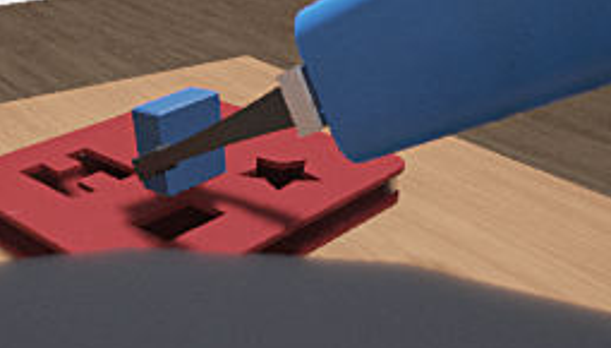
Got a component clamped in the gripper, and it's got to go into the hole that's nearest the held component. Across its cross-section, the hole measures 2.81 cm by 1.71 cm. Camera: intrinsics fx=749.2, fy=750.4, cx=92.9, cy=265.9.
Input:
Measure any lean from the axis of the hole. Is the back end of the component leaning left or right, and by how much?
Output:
Left, 8°
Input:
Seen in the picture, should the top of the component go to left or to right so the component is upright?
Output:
right
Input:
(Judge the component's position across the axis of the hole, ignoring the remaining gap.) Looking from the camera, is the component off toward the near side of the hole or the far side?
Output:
Far side
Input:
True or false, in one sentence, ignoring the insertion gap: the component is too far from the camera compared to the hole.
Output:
True, it is too far from the camera.
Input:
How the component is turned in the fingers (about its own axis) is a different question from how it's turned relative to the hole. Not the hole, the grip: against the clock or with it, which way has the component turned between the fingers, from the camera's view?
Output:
with
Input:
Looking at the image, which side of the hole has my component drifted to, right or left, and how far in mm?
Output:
Right, 1.6 mm
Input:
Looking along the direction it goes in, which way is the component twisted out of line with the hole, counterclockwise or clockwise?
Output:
It's twisted 6° clockwise out of line.
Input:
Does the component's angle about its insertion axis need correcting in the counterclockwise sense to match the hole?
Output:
Yes.
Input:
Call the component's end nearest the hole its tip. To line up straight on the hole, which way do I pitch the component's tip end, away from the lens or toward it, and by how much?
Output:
Away from the lens, 3°
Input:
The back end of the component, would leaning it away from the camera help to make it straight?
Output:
No
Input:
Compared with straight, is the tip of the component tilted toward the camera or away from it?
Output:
The tip is tilted 3° toward the camera.
